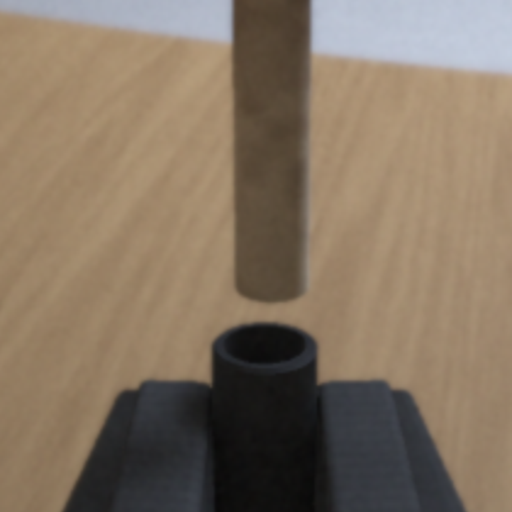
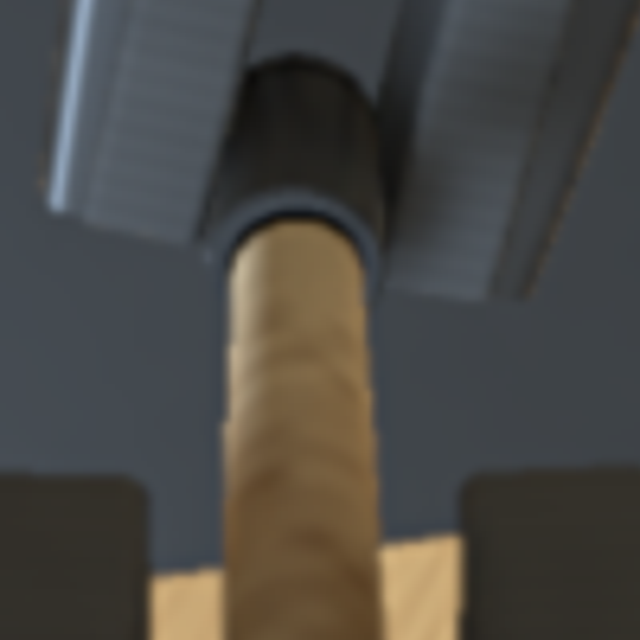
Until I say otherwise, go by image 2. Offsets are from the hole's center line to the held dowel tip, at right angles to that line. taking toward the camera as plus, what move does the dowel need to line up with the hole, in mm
-3.1 mm
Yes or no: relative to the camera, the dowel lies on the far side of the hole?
No
